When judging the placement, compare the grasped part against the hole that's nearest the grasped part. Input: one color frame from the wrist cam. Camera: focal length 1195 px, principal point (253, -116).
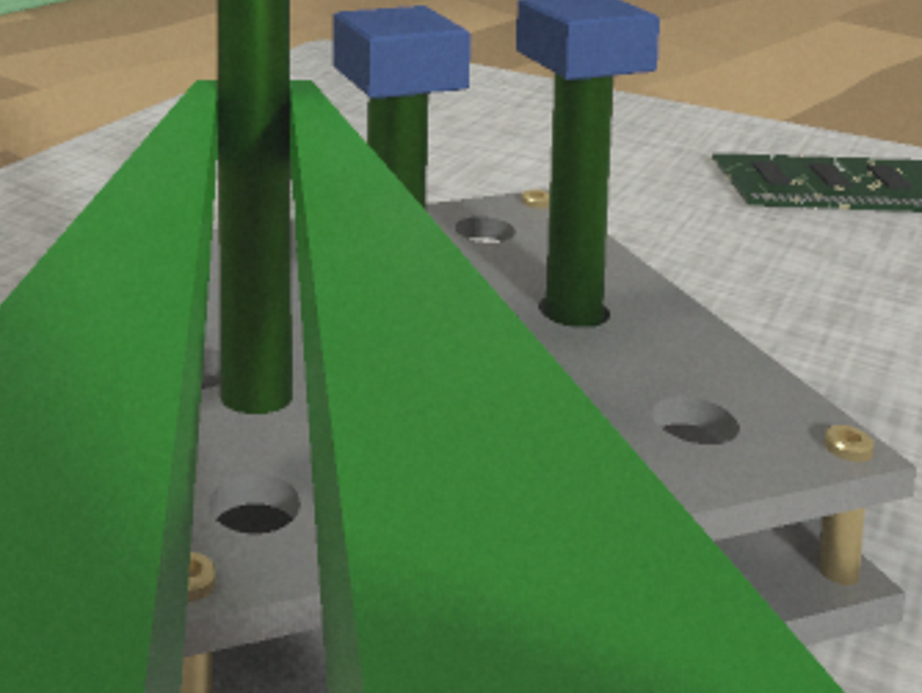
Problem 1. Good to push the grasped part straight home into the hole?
Not yet. Tilt the grasped part's back end 6° to the near side, pivoting on its tip. Shift the grasped part 4.7 mm to the near side. Then guide it straight in.
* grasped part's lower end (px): (256, 396)
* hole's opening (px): (254, 502)
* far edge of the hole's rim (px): (254, 473)
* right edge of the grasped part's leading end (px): (292, 396)
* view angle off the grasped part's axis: 65°
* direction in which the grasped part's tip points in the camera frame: [0.01, 1.00, 0.04]
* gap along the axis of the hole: 11.0 mm
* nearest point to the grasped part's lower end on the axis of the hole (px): (254, 419)
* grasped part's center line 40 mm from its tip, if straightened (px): (256, 85)
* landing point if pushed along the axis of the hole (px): (256, 478)
